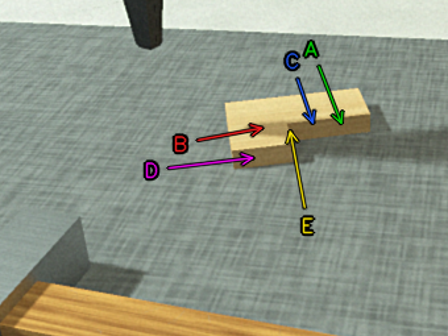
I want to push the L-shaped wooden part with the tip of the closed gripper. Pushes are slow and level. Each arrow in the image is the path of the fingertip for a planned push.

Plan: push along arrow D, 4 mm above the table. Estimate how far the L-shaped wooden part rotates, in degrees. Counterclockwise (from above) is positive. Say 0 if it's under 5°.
14
